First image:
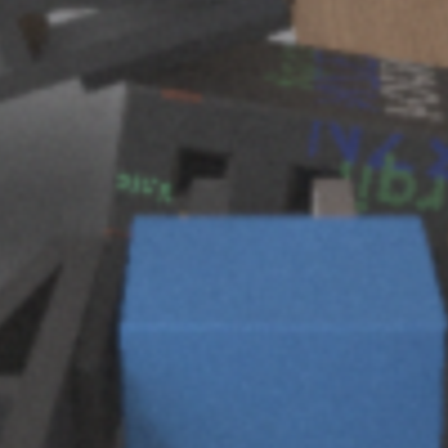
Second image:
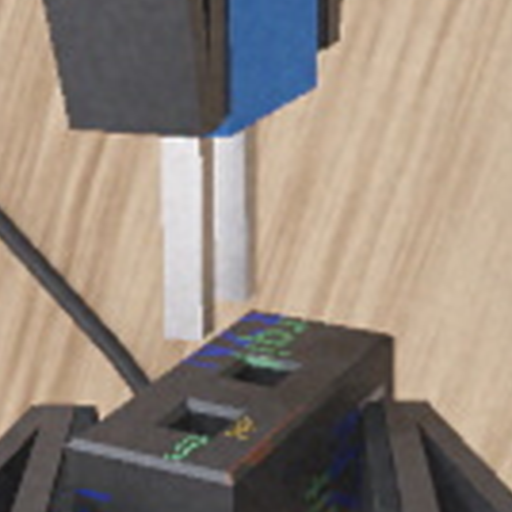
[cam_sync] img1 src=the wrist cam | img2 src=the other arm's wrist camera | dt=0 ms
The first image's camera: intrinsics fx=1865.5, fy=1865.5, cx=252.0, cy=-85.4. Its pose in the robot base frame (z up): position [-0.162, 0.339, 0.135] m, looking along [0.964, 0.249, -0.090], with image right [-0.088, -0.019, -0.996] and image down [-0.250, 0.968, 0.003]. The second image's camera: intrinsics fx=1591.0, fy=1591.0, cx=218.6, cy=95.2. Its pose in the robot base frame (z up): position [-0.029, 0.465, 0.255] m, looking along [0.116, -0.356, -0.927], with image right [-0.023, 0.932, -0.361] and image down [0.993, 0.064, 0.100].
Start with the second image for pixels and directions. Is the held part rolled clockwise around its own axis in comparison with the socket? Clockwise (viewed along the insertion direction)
no
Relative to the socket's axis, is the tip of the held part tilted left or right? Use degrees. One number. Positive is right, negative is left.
-1.0
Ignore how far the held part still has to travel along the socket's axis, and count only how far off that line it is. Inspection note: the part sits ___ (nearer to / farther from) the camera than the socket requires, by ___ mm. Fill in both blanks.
Farther from, 2.1 mm
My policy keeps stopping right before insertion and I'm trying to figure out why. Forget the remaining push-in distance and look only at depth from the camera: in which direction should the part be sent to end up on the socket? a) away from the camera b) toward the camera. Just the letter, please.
b
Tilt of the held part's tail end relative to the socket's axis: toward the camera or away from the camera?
away
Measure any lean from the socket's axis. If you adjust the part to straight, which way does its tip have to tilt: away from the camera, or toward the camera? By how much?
Away from the camera, 3.4 degrees
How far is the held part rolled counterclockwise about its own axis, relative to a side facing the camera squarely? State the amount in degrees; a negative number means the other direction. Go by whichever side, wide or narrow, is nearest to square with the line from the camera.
-20.8
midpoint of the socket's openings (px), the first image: (259,187)
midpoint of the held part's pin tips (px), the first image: (270,196)
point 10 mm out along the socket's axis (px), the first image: (254,226)
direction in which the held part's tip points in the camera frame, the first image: [-0.02, -0.24, 0.97]
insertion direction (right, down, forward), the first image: [0.05, -0.25, 0.97]
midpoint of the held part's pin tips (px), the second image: (213,313)
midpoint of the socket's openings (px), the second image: (230,393)
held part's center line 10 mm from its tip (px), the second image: (212,212)
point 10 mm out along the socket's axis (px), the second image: (227,294)
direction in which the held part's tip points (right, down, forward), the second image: [0.01, 0.98, 0.18]
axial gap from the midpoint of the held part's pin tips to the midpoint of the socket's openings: 7.3 mm
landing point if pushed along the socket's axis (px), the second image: (215,384)
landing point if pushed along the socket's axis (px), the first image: (273,169)
